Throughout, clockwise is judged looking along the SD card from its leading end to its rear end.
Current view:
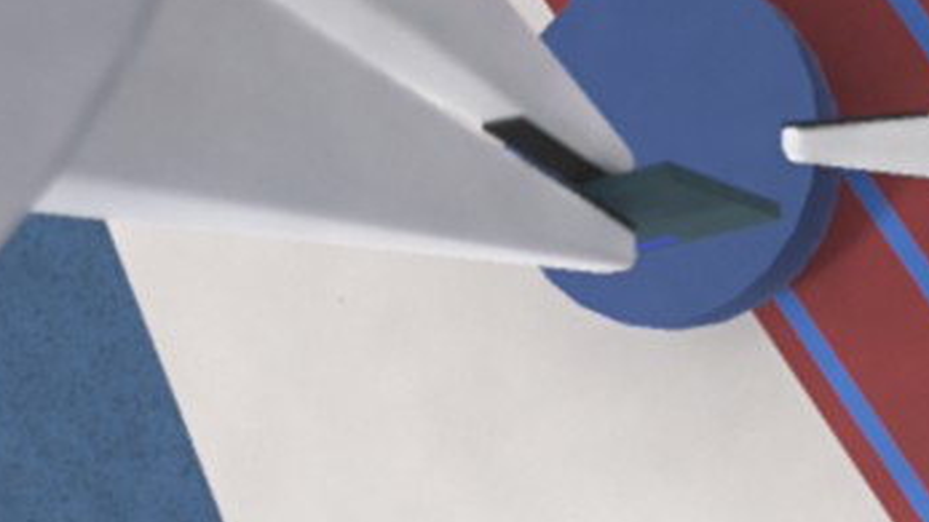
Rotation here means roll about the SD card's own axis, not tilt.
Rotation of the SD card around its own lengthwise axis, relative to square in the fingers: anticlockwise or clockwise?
clockwise
